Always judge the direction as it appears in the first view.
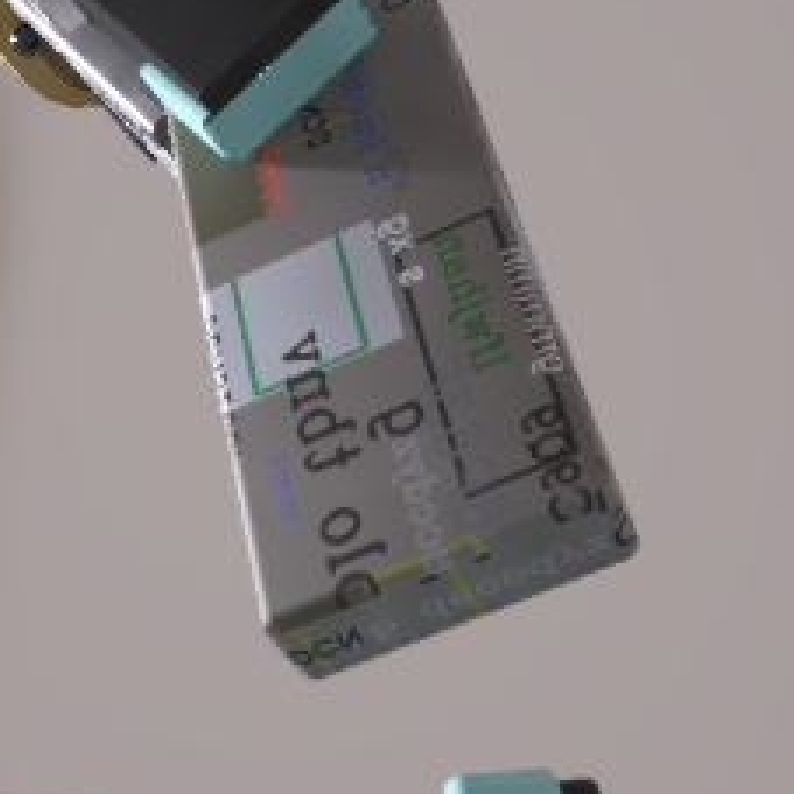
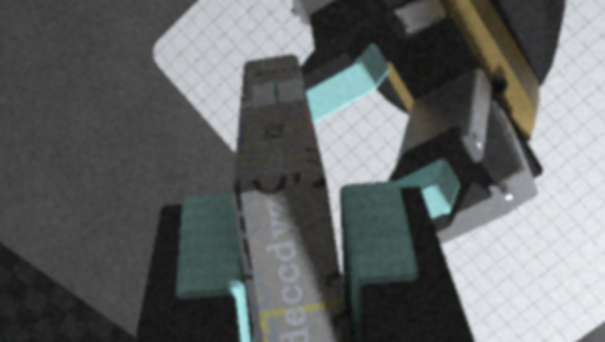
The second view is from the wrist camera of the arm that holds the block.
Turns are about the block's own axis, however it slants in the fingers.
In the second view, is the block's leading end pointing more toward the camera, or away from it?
Away
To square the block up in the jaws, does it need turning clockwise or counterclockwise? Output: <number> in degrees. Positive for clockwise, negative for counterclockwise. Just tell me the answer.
-5
